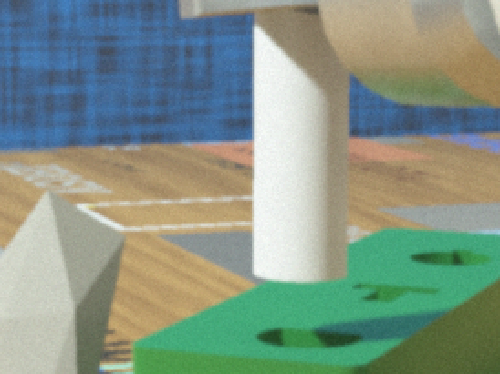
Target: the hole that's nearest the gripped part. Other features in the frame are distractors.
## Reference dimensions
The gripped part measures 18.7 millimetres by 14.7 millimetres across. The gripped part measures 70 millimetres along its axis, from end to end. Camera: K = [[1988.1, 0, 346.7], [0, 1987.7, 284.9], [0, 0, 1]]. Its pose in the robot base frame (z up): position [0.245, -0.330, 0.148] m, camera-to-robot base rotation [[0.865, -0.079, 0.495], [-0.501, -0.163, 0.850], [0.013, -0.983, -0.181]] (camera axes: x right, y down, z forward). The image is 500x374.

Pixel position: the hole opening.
(309, 337)

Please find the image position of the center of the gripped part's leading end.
(302, 272)

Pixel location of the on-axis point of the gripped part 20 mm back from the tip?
(303, 168)

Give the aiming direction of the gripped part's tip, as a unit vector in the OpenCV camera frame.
[-0.01, 0.98, 0.18]

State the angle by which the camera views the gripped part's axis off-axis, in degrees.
80

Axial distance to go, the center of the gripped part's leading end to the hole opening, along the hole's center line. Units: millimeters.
12.8 mm

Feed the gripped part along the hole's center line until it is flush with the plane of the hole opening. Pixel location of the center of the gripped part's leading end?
(302, 338)

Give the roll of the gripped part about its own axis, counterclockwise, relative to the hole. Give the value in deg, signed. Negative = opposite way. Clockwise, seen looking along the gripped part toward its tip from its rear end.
-43

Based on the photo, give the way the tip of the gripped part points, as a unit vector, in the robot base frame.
[0.00, 0.00, -1.00]

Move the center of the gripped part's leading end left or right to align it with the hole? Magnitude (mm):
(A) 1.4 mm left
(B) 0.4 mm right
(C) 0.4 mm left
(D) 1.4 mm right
D

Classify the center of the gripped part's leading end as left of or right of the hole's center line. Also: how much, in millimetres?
1.4 mm left

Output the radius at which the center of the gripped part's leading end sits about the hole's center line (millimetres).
2.1
